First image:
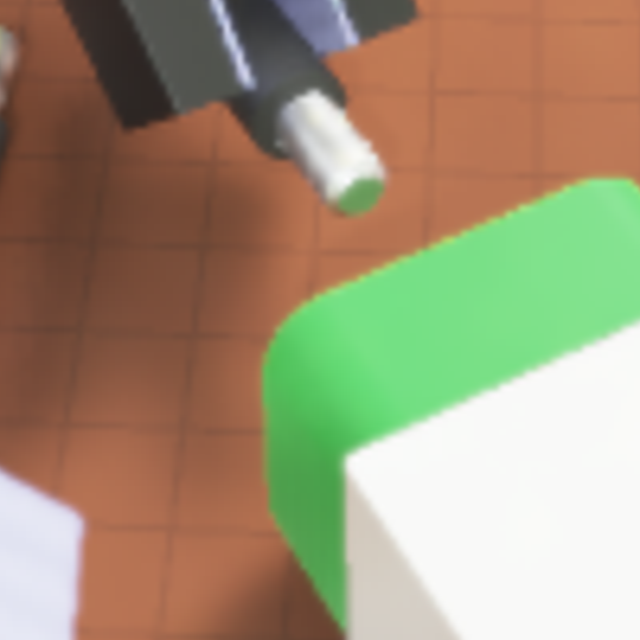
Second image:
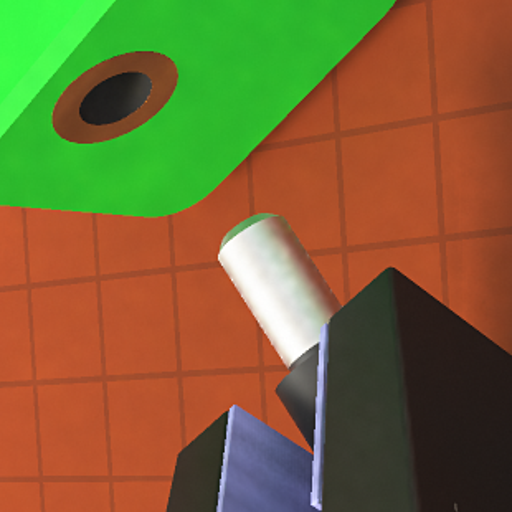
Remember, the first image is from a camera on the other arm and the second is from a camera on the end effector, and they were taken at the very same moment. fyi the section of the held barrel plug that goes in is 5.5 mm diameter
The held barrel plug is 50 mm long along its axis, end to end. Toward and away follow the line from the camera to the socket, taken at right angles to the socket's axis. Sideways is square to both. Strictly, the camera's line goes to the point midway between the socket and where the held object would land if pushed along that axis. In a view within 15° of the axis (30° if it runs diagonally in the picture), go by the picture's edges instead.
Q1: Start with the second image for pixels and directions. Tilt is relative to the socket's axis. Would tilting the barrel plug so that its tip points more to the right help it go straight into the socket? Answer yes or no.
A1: yes

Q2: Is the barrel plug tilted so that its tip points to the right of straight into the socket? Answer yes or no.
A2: no

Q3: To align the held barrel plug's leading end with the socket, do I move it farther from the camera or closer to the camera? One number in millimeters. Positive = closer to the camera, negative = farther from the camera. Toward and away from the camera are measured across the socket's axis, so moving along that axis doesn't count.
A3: 0.6

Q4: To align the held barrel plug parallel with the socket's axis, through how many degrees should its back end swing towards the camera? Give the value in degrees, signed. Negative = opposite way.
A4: 7.6

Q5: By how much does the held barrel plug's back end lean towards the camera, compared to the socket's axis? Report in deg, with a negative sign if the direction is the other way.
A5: -7.6

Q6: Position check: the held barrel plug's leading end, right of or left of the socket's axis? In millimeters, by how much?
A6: 3.4 mm right

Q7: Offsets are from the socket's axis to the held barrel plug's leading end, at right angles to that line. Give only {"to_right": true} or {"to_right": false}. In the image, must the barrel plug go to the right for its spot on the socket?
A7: {"to_right": false}

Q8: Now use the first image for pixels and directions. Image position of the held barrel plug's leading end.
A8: [361, 195]

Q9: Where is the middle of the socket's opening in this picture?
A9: [479, 284]

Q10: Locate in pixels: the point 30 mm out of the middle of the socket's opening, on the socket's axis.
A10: [291, 32]

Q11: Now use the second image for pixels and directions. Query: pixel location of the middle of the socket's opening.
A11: [115, 98]

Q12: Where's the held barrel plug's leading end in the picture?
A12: [245, 229]

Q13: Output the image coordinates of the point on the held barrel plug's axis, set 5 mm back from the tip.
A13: [283, 287]

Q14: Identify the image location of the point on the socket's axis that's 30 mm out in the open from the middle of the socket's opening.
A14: [312, 445]

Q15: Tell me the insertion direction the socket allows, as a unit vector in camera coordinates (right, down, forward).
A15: [-0.49, -0.83, 0.28]

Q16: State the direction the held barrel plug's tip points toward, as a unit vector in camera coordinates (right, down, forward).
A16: [-0.54, -0.83, 0.14]

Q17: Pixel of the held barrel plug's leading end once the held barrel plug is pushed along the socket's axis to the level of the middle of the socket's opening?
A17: [158, 79]

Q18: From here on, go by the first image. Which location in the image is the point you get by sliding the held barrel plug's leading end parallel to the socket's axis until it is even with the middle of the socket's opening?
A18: [449, 316]

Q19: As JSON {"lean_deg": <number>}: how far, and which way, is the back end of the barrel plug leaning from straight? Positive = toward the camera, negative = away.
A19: {"lean_deg": -7.9}

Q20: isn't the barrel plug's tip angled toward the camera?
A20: yes
